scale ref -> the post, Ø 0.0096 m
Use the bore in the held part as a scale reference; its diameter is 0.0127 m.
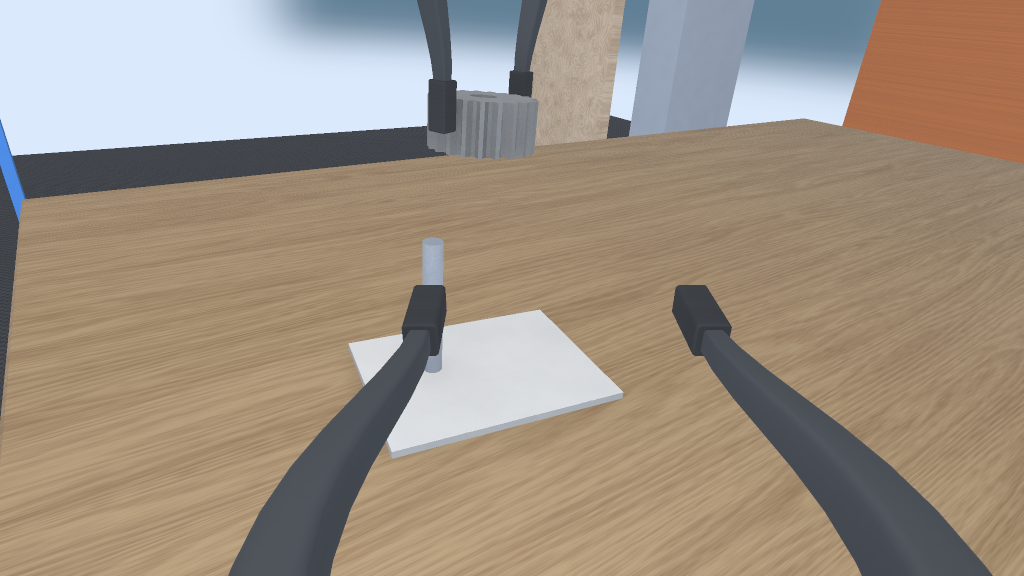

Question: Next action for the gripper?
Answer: Swing the held part's top 3 degrees to the near side, pivoting on its bottom. Move the held part 21 mm left and 21 mm to the near side. Then push it straight on.
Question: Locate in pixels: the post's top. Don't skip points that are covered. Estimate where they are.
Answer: [433, 241]
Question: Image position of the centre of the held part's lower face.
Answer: [480, 148]
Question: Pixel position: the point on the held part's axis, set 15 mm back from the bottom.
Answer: [482, 115]
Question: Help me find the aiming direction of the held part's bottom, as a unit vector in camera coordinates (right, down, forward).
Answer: [-0.07, 0.92, 0.39]
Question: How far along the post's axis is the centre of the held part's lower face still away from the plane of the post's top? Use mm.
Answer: 39 mm
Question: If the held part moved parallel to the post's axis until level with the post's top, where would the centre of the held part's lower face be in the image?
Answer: [477, 226]
